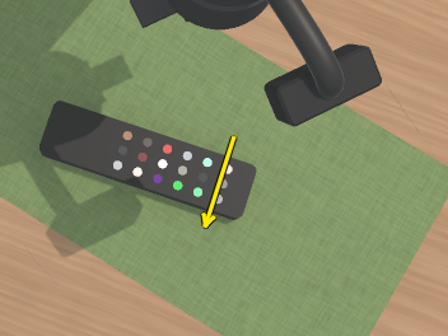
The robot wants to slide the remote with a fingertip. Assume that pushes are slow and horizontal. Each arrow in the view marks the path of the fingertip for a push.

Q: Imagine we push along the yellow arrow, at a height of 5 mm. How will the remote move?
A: It slides, and turns clockwise by about 35° (seen from above).
